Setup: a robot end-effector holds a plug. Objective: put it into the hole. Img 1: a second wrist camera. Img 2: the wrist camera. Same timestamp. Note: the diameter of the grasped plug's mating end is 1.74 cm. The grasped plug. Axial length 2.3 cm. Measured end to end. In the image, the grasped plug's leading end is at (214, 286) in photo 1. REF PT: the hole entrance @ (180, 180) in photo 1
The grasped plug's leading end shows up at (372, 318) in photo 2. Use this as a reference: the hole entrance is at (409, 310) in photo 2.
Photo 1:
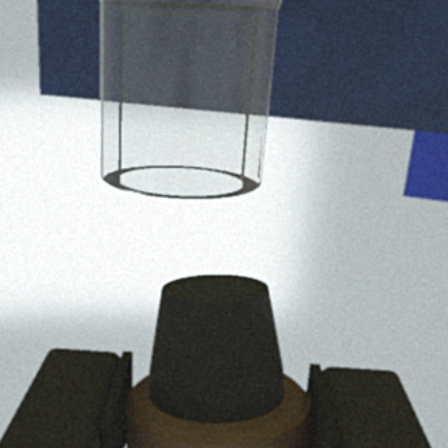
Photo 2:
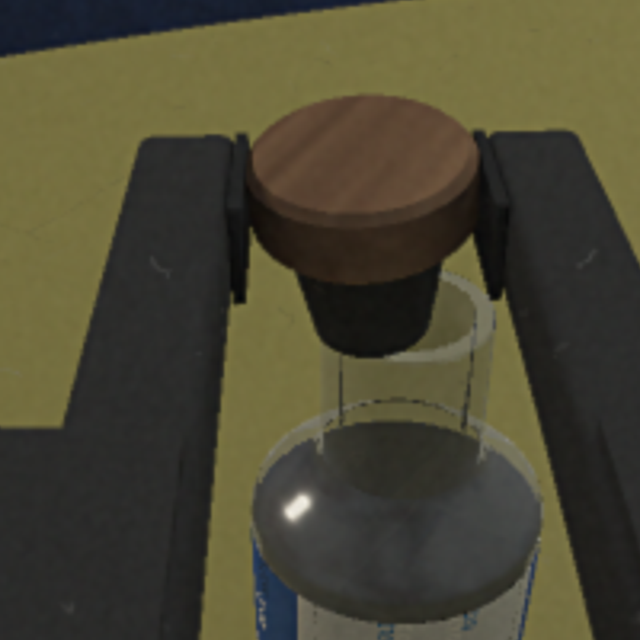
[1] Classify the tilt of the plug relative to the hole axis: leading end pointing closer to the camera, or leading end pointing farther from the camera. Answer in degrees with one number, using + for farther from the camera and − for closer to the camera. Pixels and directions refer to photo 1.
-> 6
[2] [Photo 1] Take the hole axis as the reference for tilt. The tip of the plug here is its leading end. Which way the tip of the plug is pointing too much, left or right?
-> It points too much to the left.
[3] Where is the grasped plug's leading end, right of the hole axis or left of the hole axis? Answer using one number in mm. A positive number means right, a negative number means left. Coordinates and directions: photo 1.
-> 5
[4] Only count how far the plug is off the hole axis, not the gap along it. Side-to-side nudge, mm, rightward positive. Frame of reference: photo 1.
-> -5 mm
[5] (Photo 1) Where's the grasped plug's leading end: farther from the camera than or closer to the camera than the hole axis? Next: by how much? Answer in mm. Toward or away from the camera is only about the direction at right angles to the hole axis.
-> closer, 16 mm
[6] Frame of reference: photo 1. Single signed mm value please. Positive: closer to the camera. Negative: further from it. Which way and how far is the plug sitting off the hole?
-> 16
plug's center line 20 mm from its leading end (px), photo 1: (216, 430)
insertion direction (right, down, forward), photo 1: [0.04, -0.93, -0.36]
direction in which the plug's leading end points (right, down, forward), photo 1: [-0.03, -0.97, -0.26]
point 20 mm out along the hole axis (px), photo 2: (415, 175)
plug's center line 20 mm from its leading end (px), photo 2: (362, 174)
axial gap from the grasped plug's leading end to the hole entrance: 10 mm
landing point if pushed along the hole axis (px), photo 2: (370, 385)
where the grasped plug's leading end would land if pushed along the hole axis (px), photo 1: (220, 211)
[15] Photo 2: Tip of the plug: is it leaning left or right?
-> Right.
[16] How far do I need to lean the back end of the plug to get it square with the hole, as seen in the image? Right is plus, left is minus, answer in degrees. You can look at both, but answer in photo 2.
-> 4°
